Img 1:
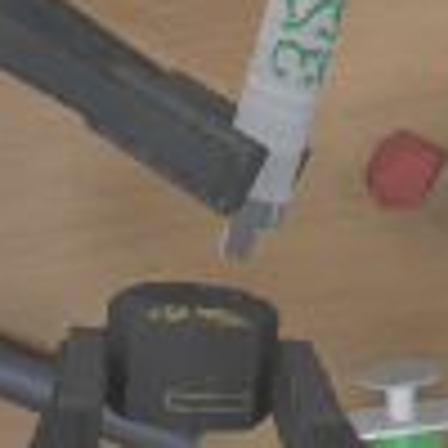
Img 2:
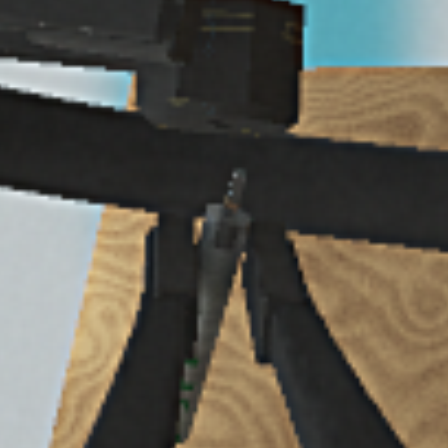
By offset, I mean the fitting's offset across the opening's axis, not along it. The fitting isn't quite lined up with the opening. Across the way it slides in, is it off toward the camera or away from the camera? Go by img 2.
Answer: away
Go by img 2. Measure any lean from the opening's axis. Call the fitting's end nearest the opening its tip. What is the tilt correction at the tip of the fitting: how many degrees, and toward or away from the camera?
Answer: 16° away from the camera
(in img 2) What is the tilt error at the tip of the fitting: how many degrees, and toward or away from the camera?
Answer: 16° toward the camera
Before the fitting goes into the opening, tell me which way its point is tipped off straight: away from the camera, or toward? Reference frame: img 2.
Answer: Toward
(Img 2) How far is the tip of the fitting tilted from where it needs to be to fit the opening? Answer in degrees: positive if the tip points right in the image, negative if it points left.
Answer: +12°
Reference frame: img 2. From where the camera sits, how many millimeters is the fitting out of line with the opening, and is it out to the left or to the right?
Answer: 3.0 mm, to the right
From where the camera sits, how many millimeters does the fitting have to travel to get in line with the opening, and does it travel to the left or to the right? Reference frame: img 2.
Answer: 3.0 mm, to the left
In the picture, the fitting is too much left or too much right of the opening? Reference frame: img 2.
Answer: Too much right
